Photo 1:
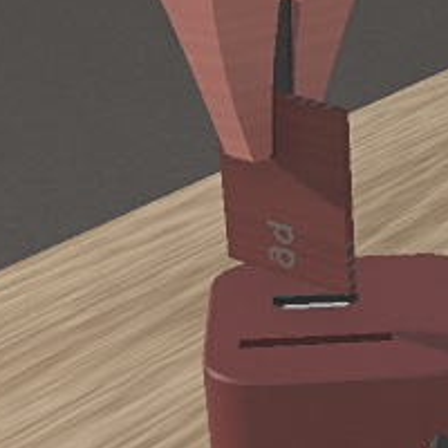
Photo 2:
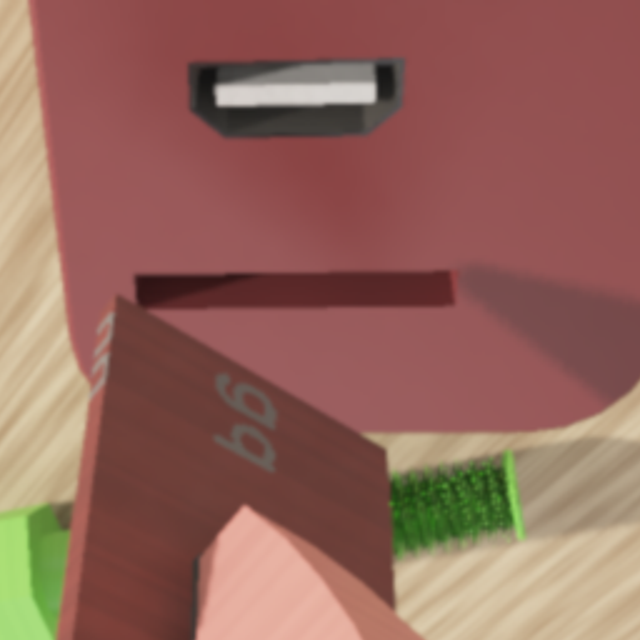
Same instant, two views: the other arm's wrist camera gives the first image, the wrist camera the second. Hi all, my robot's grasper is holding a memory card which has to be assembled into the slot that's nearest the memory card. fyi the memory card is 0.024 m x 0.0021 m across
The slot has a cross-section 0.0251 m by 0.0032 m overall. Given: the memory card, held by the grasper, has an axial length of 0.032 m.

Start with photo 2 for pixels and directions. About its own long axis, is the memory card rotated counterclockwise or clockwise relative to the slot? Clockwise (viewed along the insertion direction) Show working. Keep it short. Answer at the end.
Across its leading end, its midline runs from (108, 301) to (378, 455)
Matched to the slot, that would run from (84, 383) to (416, 380)
So it's rolled about 37° clockwise
So: Clockwise
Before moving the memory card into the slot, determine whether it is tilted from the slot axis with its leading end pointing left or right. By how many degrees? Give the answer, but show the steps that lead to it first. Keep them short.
Leading end at (249, 382)
10 mm back along its center line: (246, 477)
If it were straight, that would be at (246, 466)
The difference has a component of 0.7 px right
At about 14.73 px/mm, that's 0.7 / 14.73 = 0.0 mm
Its tail end leans asin(0.0 / 10) = 0° that way
So: 0 degrees
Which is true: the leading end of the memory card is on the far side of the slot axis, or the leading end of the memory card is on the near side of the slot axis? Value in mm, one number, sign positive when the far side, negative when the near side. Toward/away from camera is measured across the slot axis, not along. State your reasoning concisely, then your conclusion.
Photo 2: leading end at (249, 382), slot at (295, 290)
Photo 1: leading end at (291, 274), slot at (316, 340)
Let g be the gap along the axis, d the offset away from photo 2's camera, and s the offset to the right in photo 2
s ≈ -3.2 mm
In photo 2 it looks 6.4 mm out along the axis: 0.51 g + 0.86 d + 0.02 s = 6.4
In photo 1 it looks 10.9 mm out along the axis: 0.9 g - 0.44 d - 0.02 s = 10.9
Solving: g = 12.2 mm, d = 0.3 mm
So: 0.3
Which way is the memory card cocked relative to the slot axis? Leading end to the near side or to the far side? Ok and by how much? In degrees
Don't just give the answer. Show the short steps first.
If it were straight, the memory card would be seen about 34° from end-on
It's seen about 39° from end-on
Its tail end leans 39 - 34 = 5° to the far side, so its leading end points to the near side
So: 5 degrees to the near side
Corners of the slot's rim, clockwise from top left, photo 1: (239, 339), (391, 332), (392, 340), (238, 348)
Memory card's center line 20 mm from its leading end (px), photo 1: (284, 163)
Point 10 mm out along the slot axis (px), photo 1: (312, 285)
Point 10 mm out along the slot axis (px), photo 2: (294, 362)
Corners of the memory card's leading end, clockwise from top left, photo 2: (116, 290), (387, 447), (369, 464), (100, 311)
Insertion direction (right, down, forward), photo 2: [0.04, -0.71, 0.71]
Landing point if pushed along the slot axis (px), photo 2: (253, 292)
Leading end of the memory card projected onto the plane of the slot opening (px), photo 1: (296, 341)
